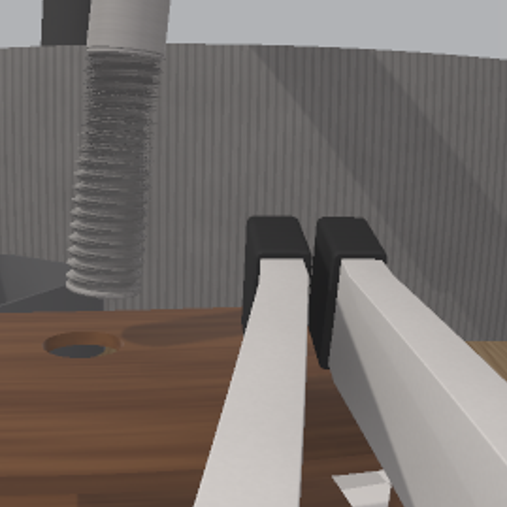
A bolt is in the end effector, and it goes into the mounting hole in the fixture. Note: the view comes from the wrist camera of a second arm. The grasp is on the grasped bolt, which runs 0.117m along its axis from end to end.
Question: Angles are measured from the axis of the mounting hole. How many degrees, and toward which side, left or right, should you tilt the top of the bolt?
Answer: 5.6 degrees, left
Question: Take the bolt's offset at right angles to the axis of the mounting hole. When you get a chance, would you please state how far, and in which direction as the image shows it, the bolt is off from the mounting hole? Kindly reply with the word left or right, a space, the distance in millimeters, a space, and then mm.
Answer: right 5.6 mm
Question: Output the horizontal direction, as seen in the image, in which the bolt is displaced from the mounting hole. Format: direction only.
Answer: right
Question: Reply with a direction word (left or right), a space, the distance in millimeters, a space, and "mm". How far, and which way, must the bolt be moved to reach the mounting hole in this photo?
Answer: left 5.6 mm
